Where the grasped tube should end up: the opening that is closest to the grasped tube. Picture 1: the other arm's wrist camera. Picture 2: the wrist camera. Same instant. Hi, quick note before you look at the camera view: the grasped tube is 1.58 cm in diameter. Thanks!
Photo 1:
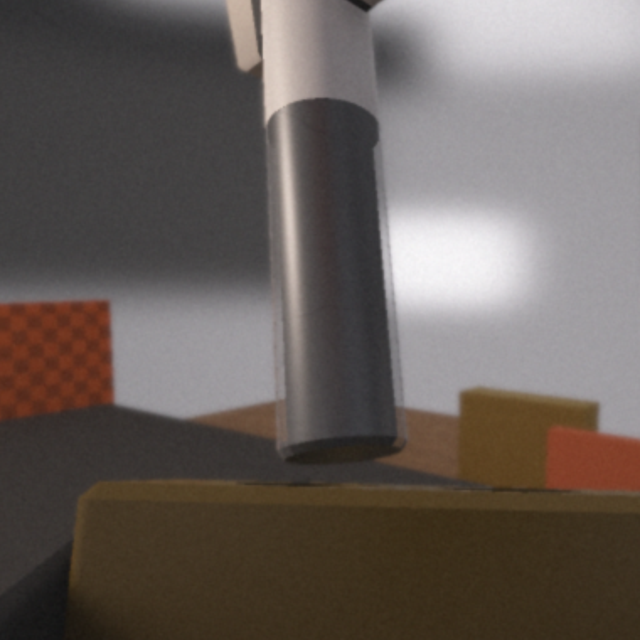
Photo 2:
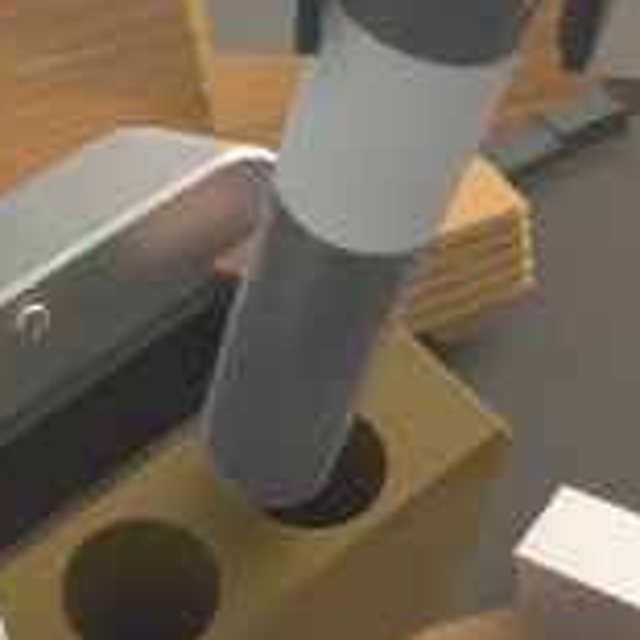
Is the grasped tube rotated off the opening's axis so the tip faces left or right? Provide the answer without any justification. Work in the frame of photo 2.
Left
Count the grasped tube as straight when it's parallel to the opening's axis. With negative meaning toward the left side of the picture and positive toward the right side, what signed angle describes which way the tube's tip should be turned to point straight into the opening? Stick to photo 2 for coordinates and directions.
+10°
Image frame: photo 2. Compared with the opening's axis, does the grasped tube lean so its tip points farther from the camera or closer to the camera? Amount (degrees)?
1° closer
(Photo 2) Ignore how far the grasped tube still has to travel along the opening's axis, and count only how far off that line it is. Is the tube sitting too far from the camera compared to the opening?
No
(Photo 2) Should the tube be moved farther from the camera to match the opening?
Yes
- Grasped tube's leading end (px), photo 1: (344, 455)
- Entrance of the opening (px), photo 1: (308, 484)
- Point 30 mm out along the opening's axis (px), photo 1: (322, 255)
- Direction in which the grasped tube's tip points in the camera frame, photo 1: [0.11, 0.96, -0.27]
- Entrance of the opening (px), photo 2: (311, 462)
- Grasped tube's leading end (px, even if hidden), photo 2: (263, 452)
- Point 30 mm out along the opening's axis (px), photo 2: (326, 304)
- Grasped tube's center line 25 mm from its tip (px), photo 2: (312, 320)
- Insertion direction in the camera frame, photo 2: [0.00, 0.43, 0.90]
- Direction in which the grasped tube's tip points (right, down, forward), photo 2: [-0.17, 0.43, 0.89]
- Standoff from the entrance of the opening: 4 mm
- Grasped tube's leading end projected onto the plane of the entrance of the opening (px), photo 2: (262, 468)
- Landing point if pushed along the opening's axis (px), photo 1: (342, 486)
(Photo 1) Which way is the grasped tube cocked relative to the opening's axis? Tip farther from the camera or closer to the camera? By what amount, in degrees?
8° closer
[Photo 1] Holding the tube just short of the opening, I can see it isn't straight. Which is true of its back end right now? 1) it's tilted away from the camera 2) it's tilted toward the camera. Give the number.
1
